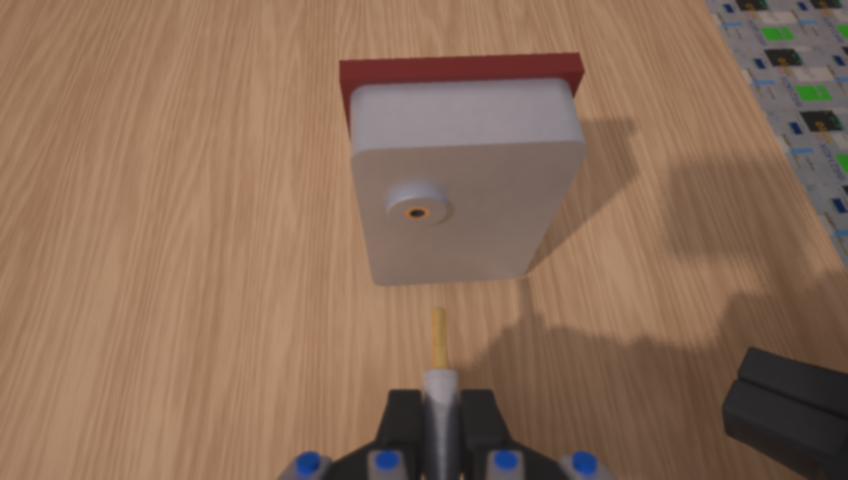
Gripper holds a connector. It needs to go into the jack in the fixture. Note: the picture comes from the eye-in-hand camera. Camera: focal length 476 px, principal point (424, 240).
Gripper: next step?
Swing the connector's back end 4° right, pivoting on its leading end. Move the connector 4.0 mm left and 4.5 mm toward the camera. Then push it straight in.
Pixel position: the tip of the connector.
(439, 309)
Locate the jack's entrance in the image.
(417, 213)
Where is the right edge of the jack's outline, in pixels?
(425, 212)
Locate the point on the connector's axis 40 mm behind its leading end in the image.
(441, 466)
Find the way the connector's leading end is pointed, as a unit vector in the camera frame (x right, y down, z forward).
[0.00, -0.87, 0.49]
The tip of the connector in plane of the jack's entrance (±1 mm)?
no
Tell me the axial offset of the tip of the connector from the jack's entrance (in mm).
29.0 mm
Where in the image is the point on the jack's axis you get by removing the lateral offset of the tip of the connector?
(424, 304)
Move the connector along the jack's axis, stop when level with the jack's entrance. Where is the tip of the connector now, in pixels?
(431, 219)
